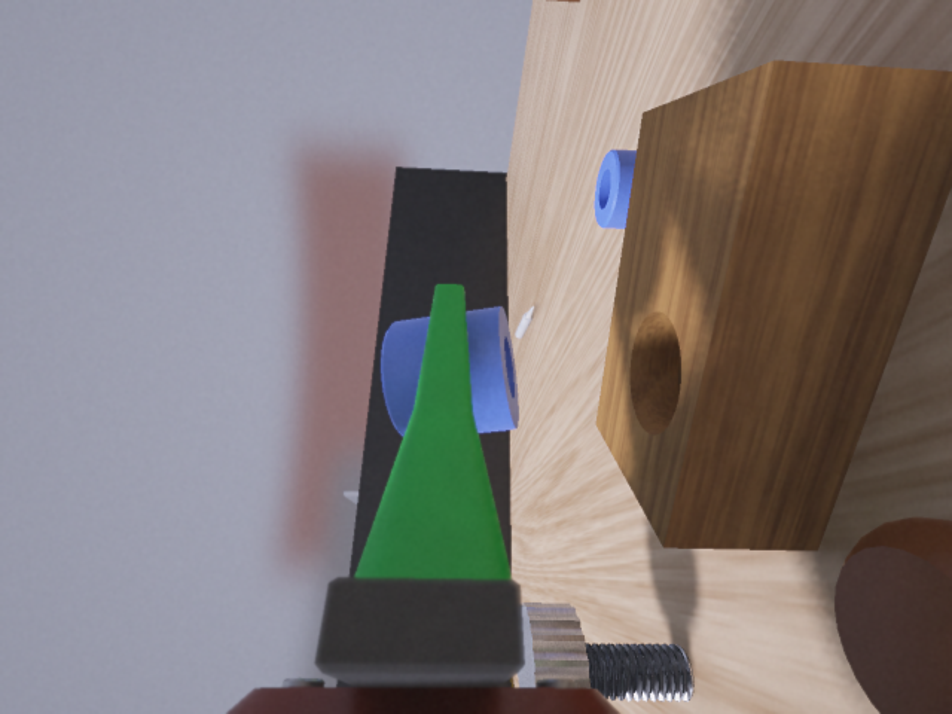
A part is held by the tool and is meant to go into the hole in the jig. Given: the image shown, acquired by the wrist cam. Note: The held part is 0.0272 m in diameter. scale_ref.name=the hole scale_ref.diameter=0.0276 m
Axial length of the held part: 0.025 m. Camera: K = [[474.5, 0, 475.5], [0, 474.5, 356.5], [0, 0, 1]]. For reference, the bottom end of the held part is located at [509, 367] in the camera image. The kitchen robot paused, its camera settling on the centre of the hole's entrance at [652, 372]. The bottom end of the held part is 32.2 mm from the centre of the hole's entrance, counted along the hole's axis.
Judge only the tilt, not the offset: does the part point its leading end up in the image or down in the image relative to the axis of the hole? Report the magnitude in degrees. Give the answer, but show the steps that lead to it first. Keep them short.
Leading end at [509, 367]
20 mm back along its center line: [423, 377]
If it were straight, that would be at [419, 364]
The difference has a component of 13.9 px down in the image
At about 4.47 px/mm, that's 13.9 / 4.47 = 3.1 mm
Its tail end leans asin(3.1 / 20) = 9° that way, so its leading end points up in the image
Answer: 9 degrees up

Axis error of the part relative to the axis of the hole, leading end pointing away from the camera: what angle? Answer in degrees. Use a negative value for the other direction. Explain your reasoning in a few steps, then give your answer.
If it were straight, the part would be seen about 84° from end-on
It's seen about 96° from end-on
Its tail end leans 96 - 84 = 12° farther from the camera, so its leading end points closer to the camera
Answer: -12
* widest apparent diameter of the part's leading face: 123 px
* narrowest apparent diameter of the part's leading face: 13 px
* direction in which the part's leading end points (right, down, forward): [0.98, -0.12, -0.17]
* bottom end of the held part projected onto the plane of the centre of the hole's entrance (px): [652, 372]
